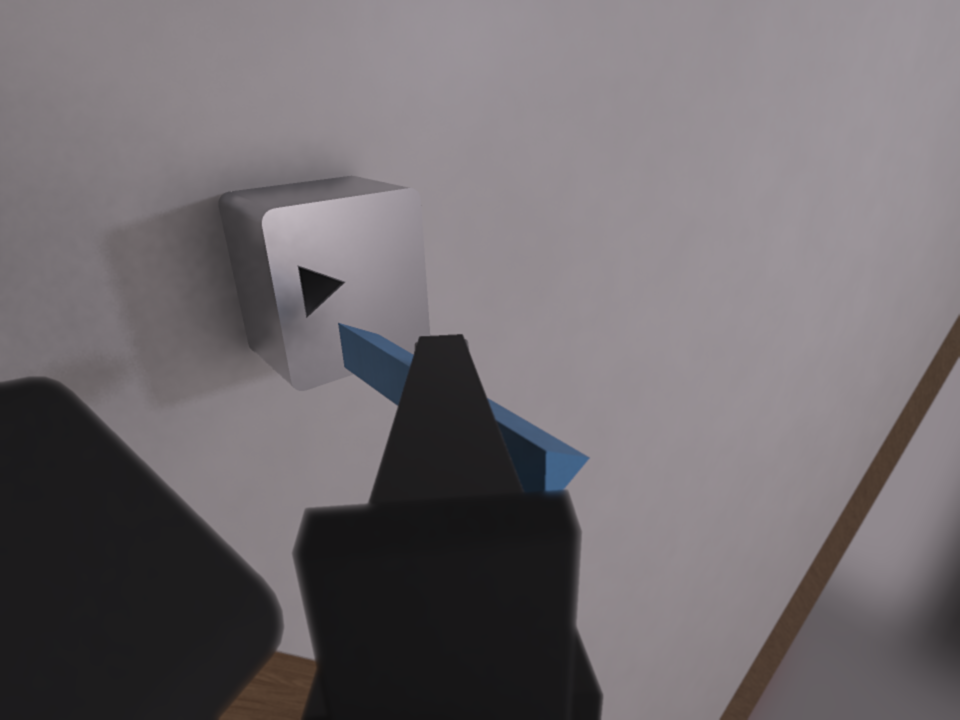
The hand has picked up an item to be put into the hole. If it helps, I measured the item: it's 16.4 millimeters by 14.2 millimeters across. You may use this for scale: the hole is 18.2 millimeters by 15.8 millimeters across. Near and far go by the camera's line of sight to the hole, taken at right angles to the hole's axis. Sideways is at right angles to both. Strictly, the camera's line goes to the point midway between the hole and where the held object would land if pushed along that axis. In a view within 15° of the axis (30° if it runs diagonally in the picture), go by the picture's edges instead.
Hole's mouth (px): (317, 288)
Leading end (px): (353, 341)
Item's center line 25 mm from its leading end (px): (392, 365)
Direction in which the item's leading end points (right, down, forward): [-0.62, -0.32, 0.71]
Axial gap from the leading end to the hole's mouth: 26.2 mm
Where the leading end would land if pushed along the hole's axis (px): (320, 320)
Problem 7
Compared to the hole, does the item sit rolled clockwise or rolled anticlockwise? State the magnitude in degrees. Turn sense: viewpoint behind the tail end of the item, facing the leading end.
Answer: 0°
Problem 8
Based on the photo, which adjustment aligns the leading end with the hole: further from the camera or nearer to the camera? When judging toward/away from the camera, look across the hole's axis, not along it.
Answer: Nearer
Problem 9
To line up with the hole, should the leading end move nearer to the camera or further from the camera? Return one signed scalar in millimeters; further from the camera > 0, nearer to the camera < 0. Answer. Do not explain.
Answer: -7.9
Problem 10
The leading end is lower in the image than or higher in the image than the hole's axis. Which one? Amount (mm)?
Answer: 9.2 mm lower
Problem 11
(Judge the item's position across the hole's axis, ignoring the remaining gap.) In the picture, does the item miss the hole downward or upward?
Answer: It misses downward in the picture.
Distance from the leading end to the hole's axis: 12.1 mm
